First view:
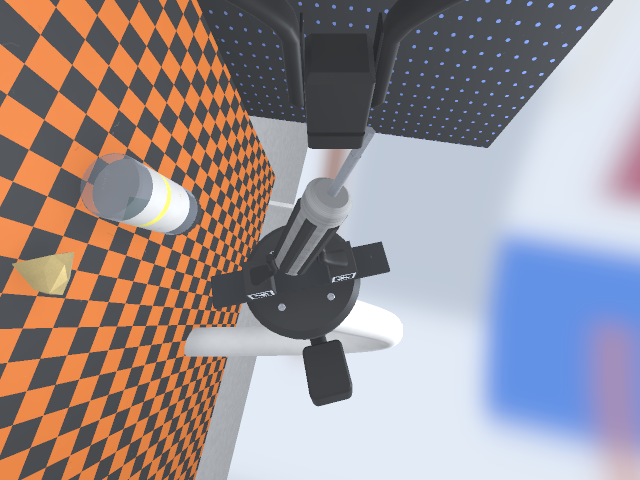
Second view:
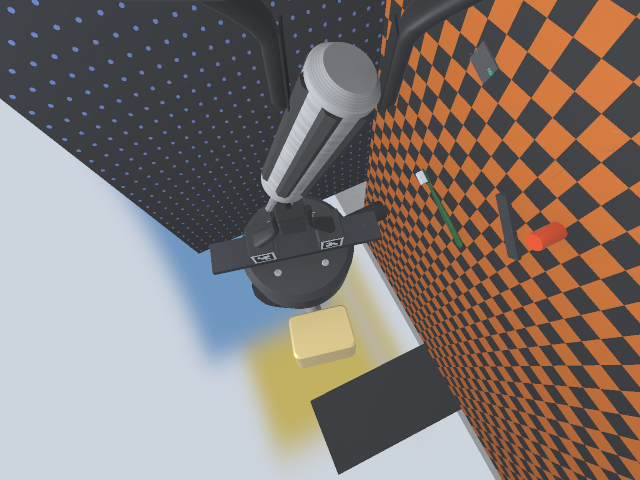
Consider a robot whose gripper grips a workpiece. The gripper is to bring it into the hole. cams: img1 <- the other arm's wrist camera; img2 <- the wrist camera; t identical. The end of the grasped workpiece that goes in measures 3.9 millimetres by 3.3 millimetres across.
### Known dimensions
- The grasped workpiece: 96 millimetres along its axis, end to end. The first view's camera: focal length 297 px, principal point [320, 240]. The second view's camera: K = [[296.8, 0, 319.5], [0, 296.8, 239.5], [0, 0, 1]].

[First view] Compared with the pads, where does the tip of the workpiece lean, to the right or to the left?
right

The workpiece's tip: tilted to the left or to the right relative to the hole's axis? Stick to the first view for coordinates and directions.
right

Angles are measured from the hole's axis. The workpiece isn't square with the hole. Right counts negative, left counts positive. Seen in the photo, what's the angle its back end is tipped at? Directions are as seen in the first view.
17°

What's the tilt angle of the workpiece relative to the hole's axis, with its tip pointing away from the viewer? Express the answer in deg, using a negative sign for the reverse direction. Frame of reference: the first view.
+12

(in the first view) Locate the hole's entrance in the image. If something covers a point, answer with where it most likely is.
[334, 128]

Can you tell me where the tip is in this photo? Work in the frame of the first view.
[370, 130]

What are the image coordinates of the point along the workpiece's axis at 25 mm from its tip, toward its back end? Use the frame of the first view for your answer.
[338, 182]

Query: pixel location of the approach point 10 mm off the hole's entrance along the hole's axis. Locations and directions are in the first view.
[333, 149]

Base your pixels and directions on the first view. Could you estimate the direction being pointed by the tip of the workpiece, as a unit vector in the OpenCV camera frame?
[0.33, -0.46, -0.83]

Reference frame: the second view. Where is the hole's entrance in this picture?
[288, 205]

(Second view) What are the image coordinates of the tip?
[268, 208]

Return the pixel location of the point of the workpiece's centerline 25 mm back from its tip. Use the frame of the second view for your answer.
[279, 189]

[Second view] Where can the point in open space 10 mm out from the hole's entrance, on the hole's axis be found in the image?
[286, 196]

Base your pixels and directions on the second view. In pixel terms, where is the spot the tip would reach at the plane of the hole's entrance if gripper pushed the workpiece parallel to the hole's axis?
[268, 209]

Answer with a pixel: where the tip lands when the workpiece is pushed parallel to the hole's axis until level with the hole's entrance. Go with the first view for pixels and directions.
[370, 128]

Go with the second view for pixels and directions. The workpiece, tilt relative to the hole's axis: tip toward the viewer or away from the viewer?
away

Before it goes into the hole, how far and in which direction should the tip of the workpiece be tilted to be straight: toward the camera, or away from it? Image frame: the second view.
11° toward the camera
